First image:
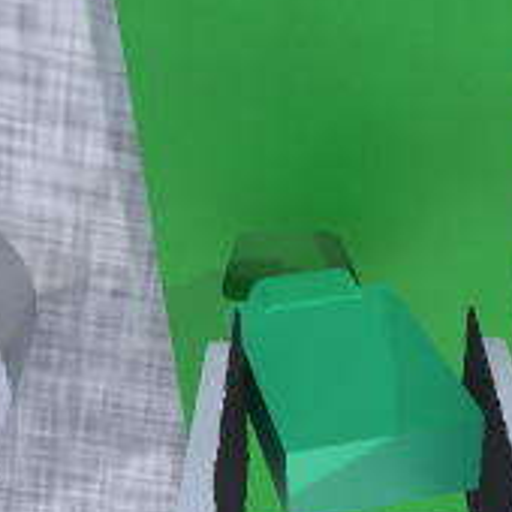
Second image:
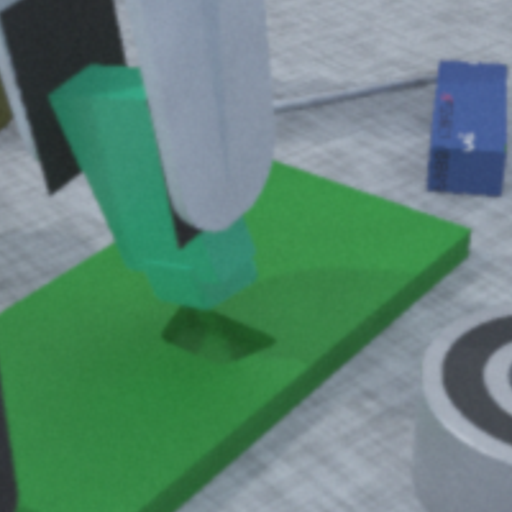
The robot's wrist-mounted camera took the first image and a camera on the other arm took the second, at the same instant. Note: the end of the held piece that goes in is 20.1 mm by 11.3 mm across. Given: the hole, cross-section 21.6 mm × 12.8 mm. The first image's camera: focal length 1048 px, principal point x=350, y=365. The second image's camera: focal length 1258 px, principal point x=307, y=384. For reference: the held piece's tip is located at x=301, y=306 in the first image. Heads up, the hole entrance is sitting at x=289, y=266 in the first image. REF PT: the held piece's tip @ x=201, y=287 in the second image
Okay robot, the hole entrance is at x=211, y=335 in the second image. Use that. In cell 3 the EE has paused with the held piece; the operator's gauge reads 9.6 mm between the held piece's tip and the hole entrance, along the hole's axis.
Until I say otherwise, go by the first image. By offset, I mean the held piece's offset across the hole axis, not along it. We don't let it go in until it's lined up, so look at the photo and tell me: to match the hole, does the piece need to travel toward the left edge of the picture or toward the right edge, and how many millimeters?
Toward the left edge, 1.9 mm

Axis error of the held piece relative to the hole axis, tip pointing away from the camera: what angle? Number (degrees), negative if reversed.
+11

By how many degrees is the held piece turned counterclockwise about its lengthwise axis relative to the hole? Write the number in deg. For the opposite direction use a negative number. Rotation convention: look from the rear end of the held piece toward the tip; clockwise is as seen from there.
-2

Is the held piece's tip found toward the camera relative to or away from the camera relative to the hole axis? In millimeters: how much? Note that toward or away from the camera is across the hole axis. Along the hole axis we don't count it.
toward, 0.2 mm

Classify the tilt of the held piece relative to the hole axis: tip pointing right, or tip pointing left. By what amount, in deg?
left, 15°
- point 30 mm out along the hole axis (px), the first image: x=284, y=405
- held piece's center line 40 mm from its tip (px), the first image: x=387, y=470
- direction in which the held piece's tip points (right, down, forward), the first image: [-0.28, -0.51, 0.81]
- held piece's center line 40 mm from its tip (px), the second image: x=115, y=82
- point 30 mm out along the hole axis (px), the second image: x=206, y=188
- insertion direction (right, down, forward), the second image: [-0.02, 0.79, 0.61]
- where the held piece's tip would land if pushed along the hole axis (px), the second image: x=203, y=331
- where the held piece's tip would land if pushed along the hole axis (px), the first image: x=301, y=266
